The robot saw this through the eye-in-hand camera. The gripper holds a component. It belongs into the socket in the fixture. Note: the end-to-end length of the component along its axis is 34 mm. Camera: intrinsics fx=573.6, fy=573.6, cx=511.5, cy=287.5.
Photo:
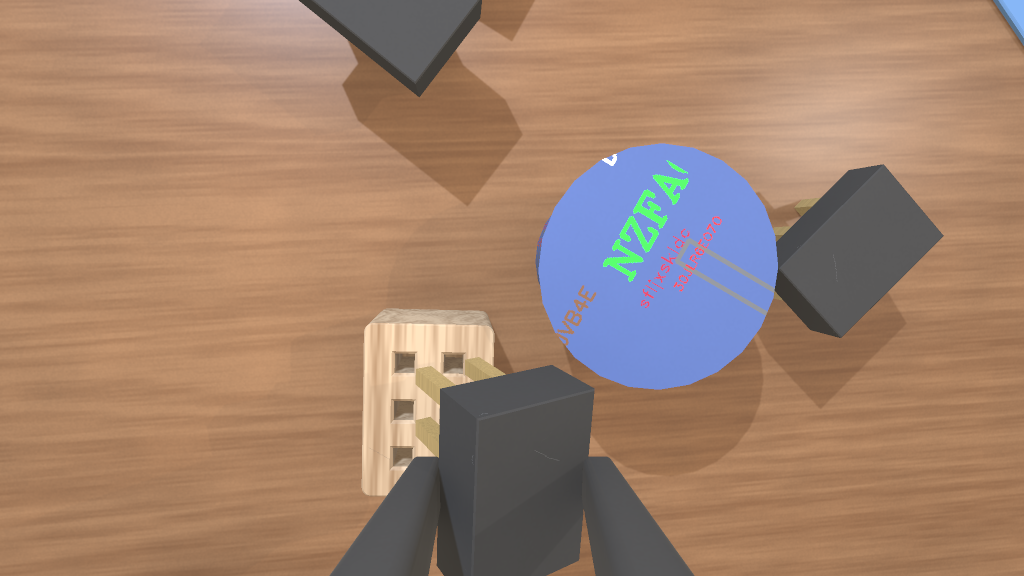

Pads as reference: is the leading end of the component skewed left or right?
left
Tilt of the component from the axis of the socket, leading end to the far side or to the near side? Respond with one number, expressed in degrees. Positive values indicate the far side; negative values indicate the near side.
-6
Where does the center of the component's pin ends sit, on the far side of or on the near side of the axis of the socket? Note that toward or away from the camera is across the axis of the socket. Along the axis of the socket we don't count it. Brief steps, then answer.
Leading end at (447, 419), socket at (427, 411)
Gap along the axis ≈ 13.6 mm
Pushed straight in, it lands at (448, 402)
Its miss has a component of 11.2 px to the near side
Scale that way ≈ 3.93 px/mm
Offset = 11.2 / 3.93 = 2.8 mm
=> near side
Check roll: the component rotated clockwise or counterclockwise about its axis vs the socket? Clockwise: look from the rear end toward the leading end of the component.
counterclockwise
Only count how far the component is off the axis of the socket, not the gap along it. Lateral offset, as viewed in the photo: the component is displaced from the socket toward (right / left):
Right
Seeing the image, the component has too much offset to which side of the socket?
The right
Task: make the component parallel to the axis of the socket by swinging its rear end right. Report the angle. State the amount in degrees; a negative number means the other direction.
-29
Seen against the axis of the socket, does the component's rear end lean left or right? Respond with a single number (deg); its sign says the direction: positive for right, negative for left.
29
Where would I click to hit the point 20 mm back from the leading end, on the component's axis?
(493, 461)
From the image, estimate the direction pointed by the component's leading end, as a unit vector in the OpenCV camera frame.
[-0.55, -0.23, 0.80]
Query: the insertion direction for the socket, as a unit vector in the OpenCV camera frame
[-0.09, -0.09, 0.99]
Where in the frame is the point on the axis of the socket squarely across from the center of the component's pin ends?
(424, 430)
